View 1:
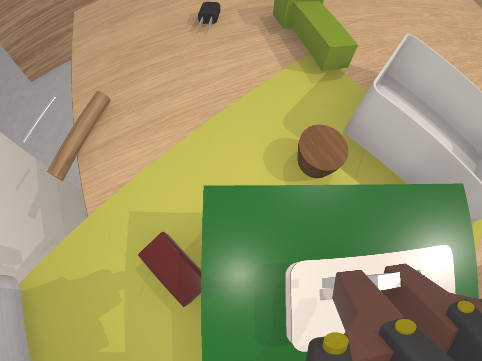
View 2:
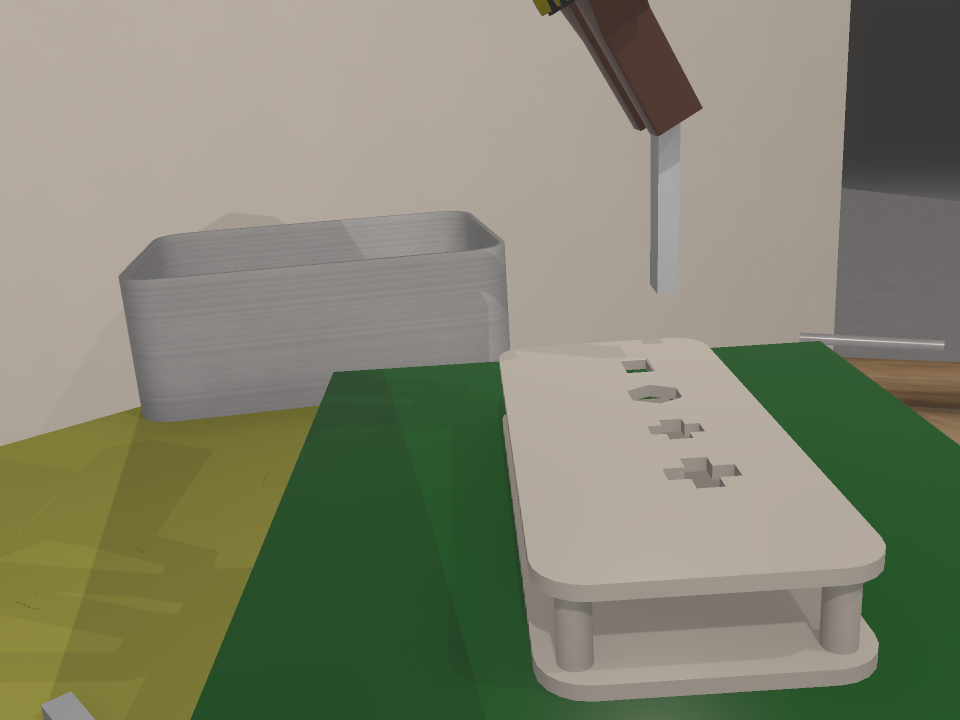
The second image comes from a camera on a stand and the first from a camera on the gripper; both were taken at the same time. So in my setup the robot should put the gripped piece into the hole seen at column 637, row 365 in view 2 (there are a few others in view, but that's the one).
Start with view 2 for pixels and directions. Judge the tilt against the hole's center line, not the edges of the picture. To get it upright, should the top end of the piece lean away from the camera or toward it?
away
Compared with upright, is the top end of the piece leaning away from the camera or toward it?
toward
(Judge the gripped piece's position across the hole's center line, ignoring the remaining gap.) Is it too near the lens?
No
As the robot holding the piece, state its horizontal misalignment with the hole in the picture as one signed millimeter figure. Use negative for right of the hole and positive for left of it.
-6 mm
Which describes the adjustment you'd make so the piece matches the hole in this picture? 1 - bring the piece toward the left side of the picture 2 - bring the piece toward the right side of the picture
1
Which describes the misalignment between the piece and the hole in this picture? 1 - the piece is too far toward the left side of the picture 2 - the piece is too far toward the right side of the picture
2
